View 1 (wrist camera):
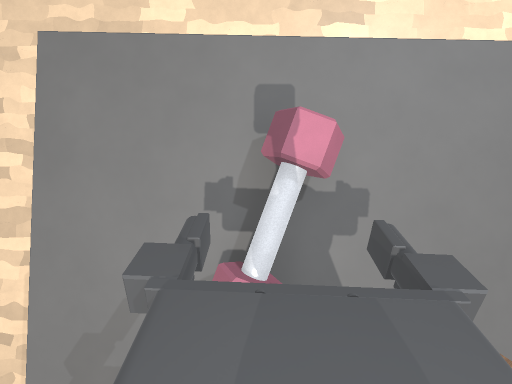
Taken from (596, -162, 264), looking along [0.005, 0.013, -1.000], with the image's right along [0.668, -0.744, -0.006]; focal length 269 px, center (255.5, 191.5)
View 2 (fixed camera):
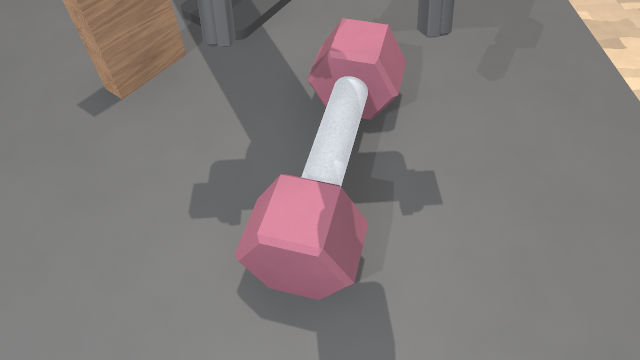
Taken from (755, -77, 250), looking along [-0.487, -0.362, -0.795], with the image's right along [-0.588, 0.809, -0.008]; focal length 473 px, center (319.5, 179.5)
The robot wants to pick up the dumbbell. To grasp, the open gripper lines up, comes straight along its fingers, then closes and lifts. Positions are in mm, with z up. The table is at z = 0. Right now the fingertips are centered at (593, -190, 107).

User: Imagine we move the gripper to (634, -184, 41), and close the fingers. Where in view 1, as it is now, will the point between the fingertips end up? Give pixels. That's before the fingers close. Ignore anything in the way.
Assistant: (307, 179)

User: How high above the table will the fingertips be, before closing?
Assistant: 41 mm

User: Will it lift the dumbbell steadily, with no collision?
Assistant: No

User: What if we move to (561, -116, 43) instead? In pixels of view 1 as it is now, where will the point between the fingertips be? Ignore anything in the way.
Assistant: (186, 189)

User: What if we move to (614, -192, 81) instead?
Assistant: (307, 206)
